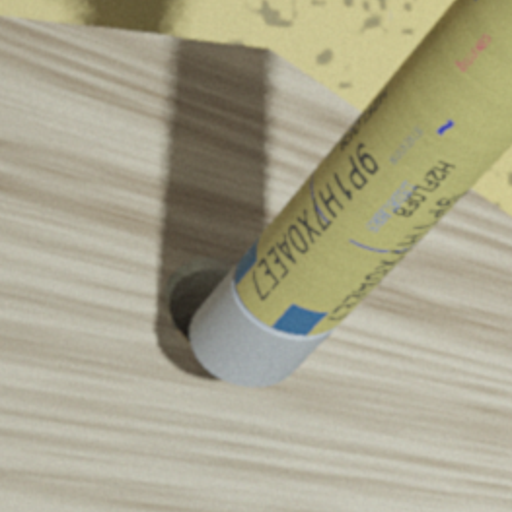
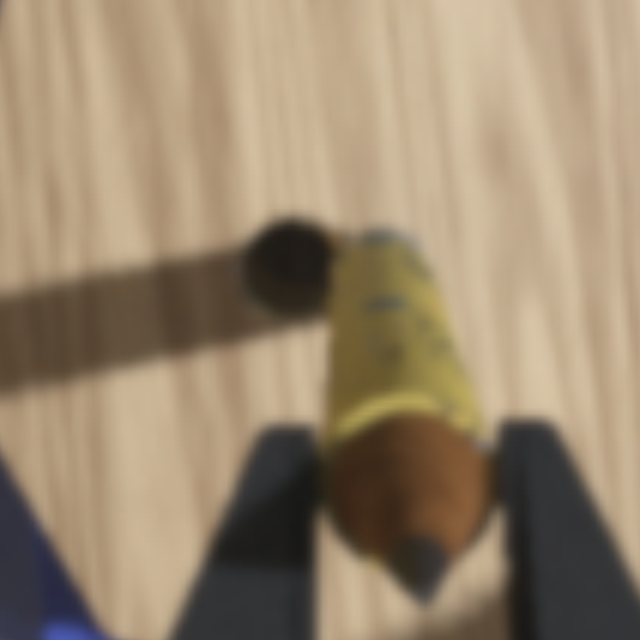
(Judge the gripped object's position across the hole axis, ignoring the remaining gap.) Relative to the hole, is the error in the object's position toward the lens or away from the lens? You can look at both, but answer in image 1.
Toward the lens

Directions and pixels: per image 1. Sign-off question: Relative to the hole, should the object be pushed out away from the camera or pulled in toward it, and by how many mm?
Out away from the camera, 12.4 mm
